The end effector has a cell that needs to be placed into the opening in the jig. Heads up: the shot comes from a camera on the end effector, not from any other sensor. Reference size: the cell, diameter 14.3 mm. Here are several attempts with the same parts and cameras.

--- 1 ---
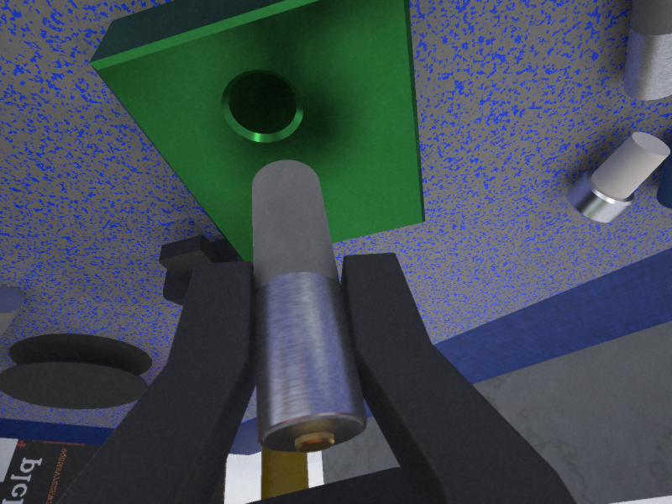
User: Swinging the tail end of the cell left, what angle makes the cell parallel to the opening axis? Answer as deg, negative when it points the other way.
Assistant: 2
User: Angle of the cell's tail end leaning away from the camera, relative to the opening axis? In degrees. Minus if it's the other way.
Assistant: -4

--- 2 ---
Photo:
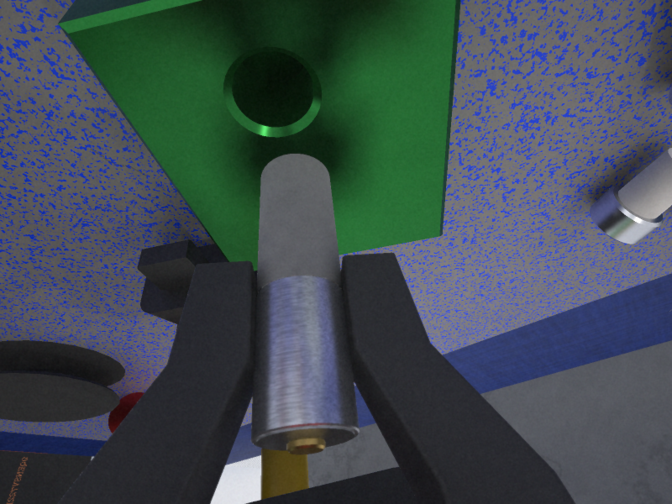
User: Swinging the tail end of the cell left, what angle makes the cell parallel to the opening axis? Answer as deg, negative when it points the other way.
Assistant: -1
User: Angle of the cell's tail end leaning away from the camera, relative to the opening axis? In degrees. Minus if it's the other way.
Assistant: 0

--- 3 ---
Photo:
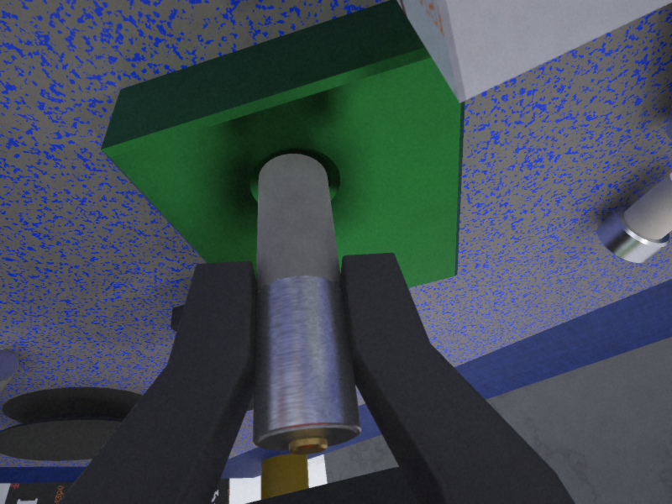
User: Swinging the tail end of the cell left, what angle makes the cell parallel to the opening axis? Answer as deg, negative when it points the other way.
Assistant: -3
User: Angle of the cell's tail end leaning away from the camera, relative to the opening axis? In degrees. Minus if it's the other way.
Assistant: 0

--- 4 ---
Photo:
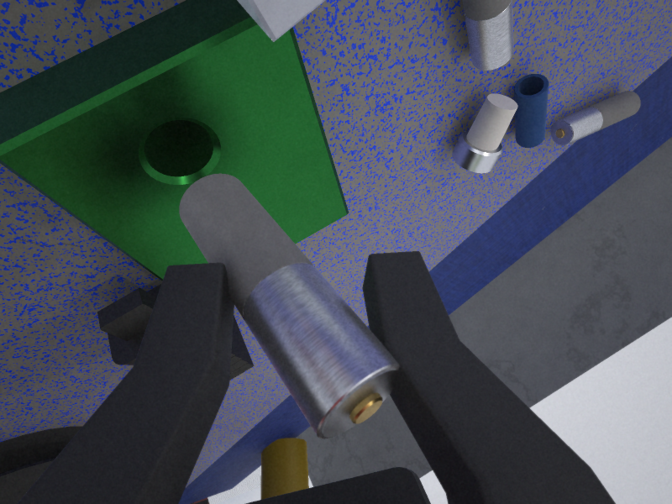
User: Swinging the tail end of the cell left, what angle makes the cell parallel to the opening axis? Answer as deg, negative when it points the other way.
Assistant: 8
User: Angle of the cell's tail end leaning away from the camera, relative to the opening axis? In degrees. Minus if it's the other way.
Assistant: -5

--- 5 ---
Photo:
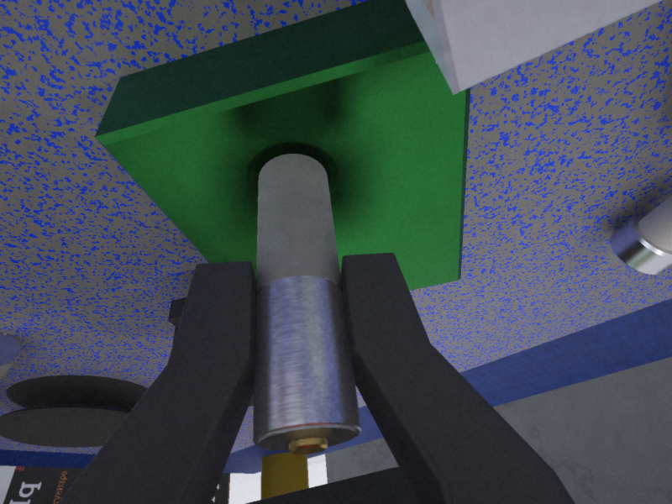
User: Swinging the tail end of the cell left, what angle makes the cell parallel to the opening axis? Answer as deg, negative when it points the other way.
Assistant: 0
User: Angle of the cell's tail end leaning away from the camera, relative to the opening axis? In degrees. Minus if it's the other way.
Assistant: 0

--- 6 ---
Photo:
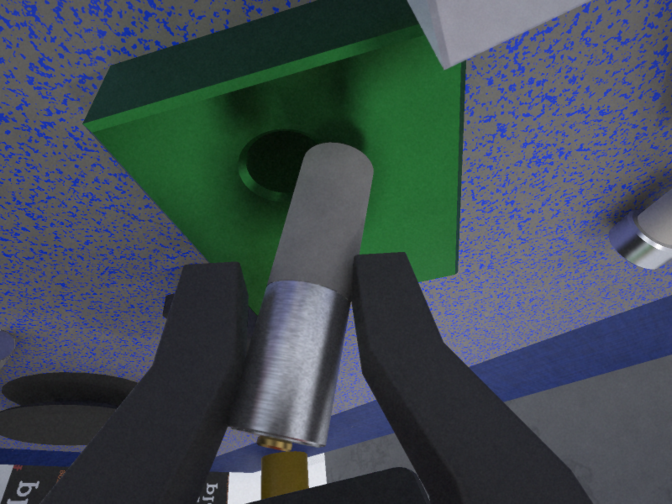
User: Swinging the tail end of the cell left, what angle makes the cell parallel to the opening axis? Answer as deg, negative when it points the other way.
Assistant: -17
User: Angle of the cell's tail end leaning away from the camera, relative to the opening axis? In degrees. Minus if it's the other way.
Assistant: 8

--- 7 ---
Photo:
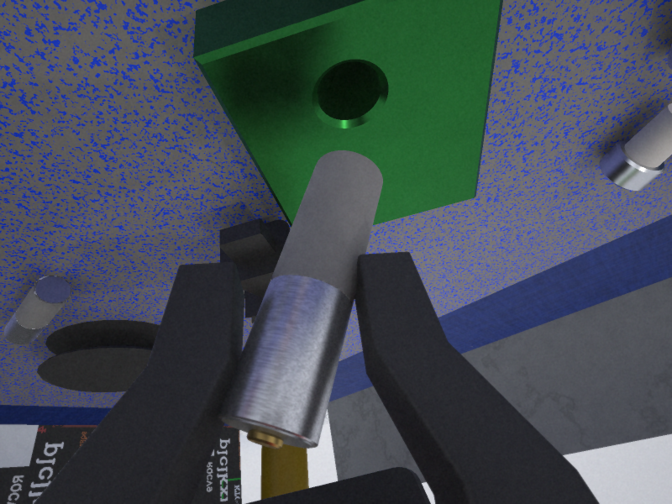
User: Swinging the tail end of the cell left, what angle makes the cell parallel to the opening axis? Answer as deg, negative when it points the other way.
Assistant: -23
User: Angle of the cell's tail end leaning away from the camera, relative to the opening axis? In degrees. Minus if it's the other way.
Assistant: -7

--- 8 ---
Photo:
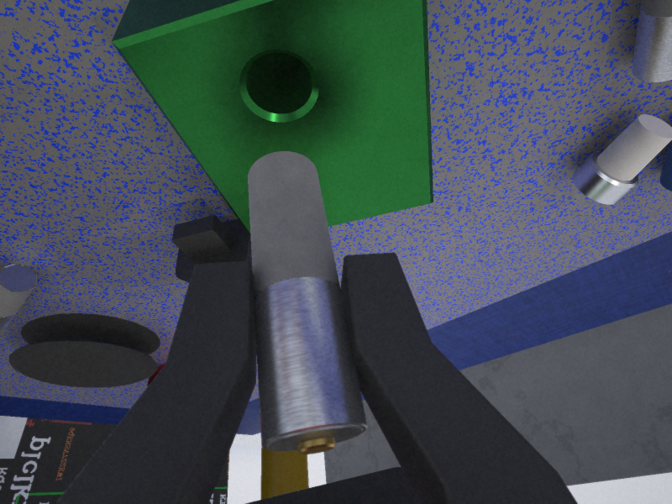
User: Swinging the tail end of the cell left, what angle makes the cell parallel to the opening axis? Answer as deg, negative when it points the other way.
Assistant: 4
